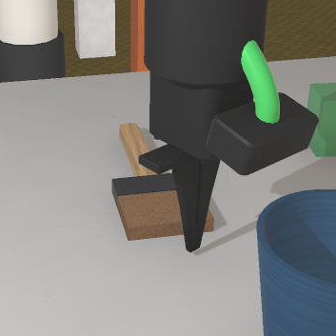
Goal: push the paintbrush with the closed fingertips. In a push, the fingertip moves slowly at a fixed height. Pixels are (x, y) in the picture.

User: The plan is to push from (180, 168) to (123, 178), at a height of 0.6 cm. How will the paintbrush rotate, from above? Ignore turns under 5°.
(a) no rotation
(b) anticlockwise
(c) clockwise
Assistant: b

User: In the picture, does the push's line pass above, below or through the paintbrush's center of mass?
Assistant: Above it

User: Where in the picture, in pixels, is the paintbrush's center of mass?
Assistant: (152, 186)
